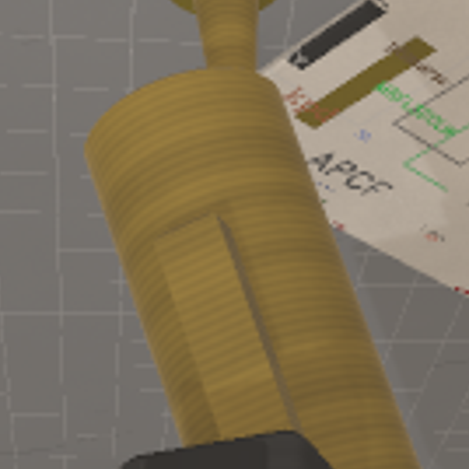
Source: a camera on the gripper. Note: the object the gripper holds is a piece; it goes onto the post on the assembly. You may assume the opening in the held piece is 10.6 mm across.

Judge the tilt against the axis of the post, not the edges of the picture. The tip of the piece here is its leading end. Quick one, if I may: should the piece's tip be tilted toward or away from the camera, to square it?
Away

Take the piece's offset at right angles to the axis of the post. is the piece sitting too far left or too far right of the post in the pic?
too far left

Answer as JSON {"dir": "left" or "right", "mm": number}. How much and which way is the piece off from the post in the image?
{"dir": "left", "mm": 3.4}

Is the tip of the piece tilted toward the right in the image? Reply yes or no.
no

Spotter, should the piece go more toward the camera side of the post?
No

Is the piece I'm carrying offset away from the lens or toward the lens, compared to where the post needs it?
It's offset toward the lens.

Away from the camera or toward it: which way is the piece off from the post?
toward
